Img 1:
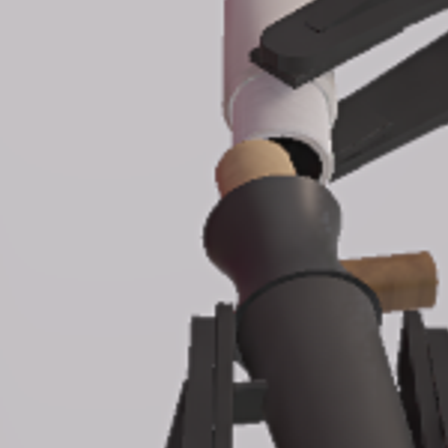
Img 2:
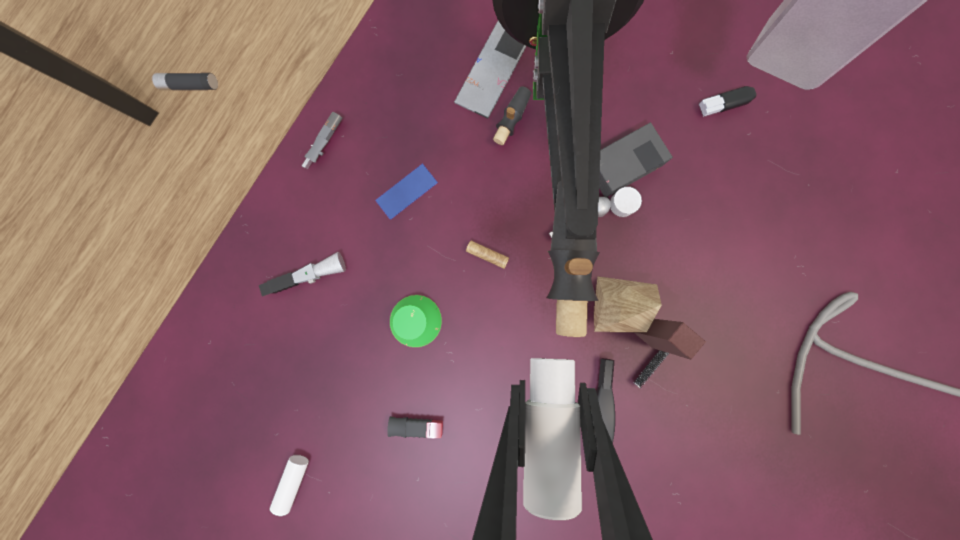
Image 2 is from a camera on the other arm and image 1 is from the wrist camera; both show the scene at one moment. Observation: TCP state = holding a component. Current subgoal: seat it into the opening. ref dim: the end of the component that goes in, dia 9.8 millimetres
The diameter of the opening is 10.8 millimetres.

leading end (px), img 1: (252, 168)
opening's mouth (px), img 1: (282, 168)
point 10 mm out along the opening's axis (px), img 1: (284, 218)
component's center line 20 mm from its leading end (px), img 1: (289, 280)
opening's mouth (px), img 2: (552, 359)
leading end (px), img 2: (570, 334)
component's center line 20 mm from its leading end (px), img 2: (572, 273)
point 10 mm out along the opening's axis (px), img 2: (552, 327)
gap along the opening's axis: 8.1 mm
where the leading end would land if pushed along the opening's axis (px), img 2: (571, 359)
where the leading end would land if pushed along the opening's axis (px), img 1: (251, 129)
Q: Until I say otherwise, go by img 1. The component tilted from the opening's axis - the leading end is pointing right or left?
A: left
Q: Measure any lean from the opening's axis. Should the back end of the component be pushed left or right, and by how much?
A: Left, 12°
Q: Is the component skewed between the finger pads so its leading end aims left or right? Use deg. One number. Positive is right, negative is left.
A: -12
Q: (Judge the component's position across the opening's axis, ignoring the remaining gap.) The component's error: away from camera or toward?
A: Toward the camera.
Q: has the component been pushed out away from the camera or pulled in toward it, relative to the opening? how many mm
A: pulled in toward the camera, 6.7 mm
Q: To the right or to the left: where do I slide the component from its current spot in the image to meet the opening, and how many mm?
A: To the right, 3.9 mm
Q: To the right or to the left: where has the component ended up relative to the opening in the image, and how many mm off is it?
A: To the left, 3.9 mm
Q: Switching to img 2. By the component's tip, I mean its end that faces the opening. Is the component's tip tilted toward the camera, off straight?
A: No.
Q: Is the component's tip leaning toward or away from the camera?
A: It's leaning away from the camera.
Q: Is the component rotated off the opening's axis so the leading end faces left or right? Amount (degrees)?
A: 2° left
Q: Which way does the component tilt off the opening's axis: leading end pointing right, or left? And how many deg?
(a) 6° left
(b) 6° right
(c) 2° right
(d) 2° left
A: d
